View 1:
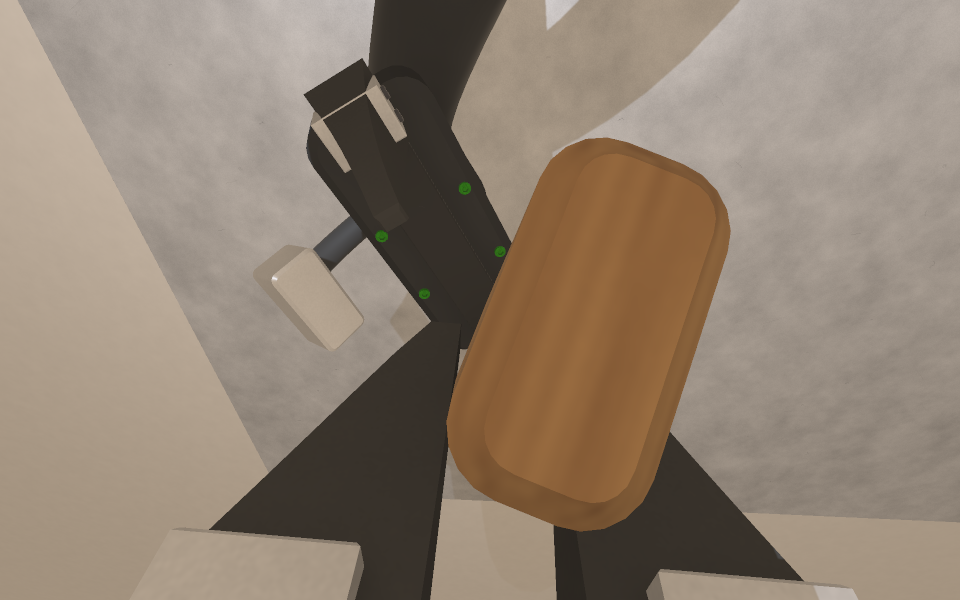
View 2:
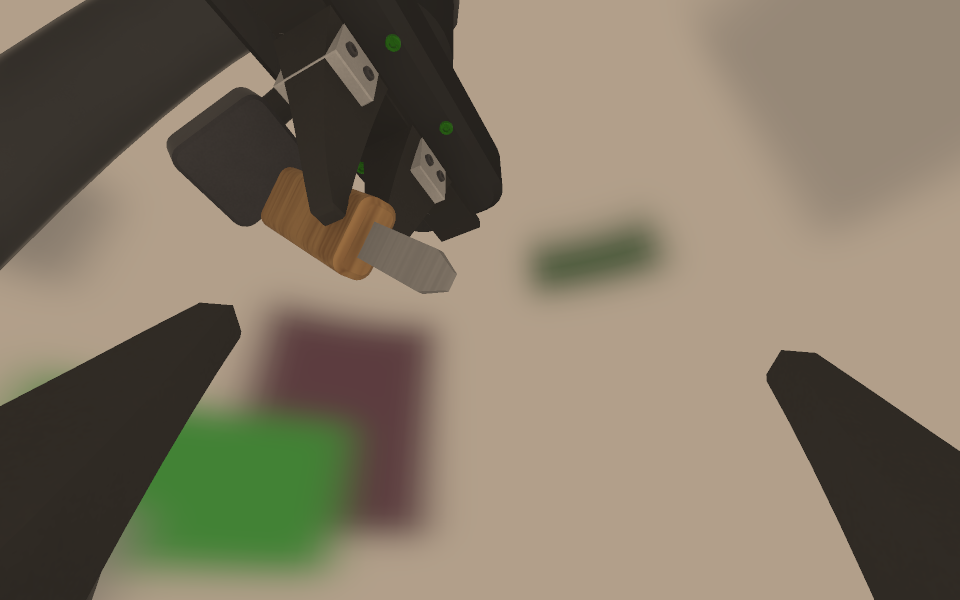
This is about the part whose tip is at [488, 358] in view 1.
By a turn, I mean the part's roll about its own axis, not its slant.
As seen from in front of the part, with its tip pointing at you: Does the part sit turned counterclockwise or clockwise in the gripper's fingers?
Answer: Counterclockwise

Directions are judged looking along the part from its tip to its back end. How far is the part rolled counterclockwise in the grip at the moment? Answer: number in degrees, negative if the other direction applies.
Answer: 17

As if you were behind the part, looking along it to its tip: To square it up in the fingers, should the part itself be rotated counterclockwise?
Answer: Yes
